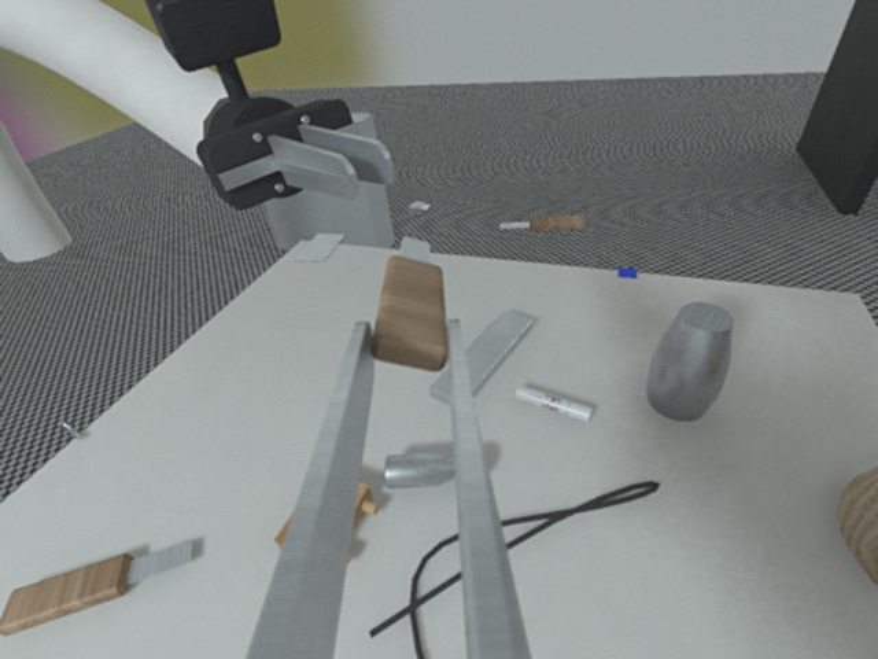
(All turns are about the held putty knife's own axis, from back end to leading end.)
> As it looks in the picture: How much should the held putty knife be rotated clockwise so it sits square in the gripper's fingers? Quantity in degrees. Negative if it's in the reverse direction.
-16
